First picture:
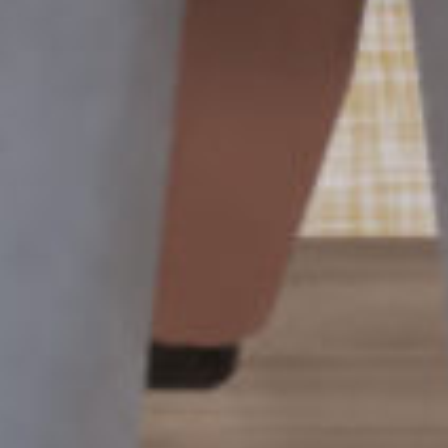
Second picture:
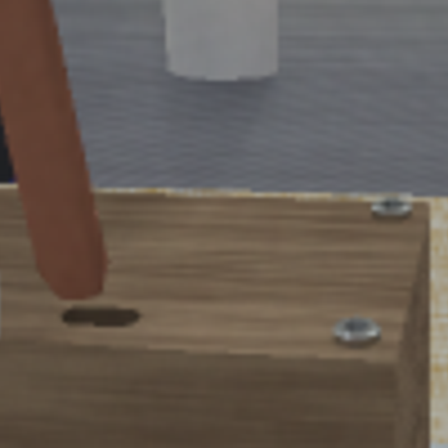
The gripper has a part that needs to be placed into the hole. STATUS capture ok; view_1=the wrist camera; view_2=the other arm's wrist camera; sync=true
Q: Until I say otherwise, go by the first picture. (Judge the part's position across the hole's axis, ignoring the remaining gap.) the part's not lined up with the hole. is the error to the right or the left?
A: to the right
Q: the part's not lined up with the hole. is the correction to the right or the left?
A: to the left
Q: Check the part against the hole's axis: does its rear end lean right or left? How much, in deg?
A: Right, 8°
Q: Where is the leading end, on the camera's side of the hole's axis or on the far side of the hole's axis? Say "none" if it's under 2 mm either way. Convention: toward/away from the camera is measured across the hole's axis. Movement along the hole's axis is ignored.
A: none
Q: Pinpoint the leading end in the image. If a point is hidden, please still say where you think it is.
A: (192, 325)
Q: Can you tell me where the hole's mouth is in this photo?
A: (159, 350)
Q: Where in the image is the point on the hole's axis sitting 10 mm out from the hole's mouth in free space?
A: (150, 293)
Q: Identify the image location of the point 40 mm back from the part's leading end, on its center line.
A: (267, 27)
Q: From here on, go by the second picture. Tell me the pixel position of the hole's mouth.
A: (100, 316)
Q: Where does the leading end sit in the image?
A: (80, 295)
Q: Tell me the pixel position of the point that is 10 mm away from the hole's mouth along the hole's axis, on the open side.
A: (93, 246)
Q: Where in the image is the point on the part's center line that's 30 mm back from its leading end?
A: (30, 77)
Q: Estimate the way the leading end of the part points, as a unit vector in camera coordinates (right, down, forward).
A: [0.13, 0.93, 0.35]
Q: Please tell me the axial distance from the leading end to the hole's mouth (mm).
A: 3 mm
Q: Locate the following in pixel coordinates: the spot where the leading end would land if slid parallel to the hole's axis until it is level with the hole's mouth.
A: (82, 317)
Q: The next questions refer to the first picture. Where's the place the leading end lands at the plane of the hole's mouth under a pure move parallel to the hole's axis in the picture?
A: (193, 342)
